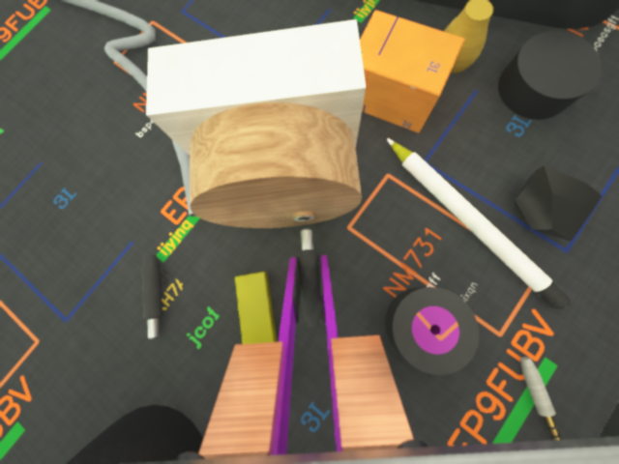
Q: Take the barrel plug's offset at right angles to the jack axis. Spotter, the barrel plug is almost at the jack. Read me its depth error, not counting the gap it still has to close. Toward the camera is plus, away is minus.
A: -2.9 mm
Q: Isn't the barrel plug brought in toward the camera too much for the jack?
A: No
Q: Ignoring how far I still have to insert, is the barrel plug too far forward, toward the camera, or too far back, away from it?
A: It's too far back.
